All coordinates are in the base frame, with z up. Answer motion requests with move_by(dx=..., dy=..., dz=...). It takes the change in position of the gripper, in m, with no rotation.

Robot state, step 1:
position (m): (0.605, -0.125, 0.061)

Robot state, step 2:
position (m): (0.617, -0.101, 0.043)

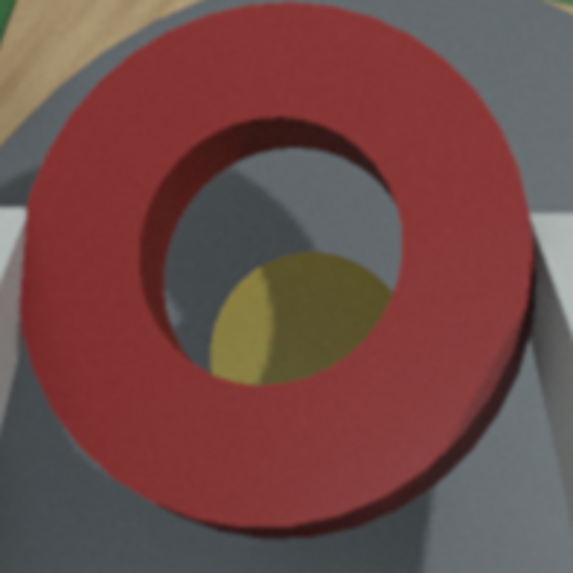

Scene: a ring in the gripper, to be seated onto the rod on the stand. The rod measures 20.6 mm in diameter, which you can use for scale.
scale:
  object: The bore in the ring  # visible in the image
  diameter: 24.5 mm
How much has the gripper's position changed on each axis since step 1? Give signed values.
(0.012, 0.024, -0.018)

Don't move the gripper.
move_by(dx=0.000, dy=0.000, dz=0.000)
